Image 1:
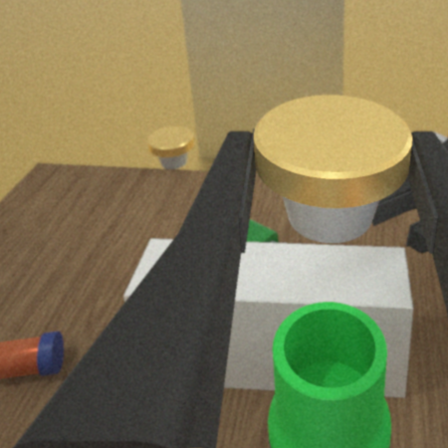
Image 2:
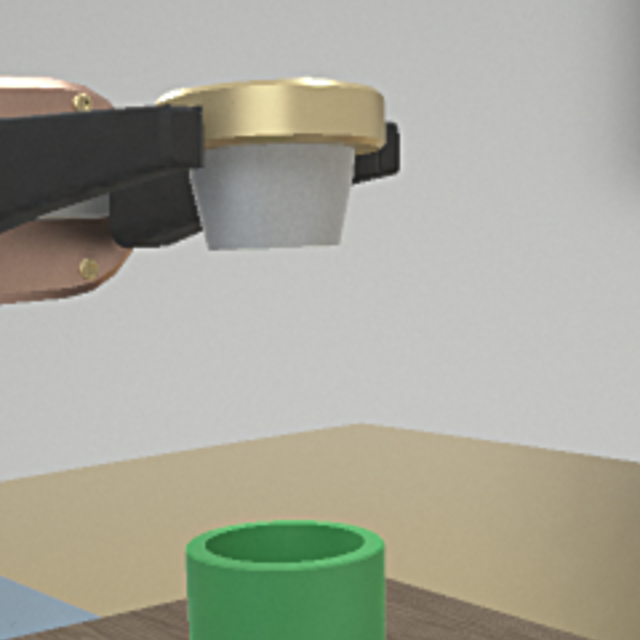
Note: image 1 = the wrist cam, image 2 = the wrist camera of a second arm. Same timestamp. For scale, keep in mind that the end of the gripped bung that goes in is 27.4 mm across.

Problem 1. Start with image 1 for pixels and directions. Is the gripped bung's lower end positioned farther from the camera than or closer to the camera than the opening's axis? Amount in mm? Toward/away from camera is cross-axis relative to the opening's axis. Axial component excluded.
closer, 1.1 mm
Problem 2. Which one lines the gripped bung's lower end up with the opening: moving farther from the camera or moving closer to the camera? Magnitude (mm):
farther, 1.1 mm
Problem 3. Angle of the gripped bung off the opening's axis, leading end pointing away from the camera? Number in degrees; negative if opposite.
1
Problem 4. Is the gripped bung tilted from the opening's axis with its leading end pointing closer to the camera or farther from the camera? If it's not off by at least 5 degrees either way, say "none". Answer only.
none
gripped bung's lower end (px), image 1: (330, 213)
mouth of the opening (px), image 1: (329, 345)
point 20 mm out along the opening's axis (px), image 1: (329, 296)
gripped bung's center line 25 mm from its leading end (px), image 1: (332, 132)
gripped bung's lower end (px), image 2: (274, 247)
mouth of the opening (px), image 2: (284, 542)
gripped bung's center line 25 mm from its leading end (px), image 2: (269, 101)
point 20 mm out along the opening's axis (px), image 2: (282, 428)
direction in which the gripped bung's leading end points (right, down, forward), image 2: [0.03, 0.97, 0.25]
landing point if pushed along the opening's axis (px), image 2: (280, 541)
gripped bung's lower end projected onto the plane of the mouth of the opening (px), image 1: (329, 348)
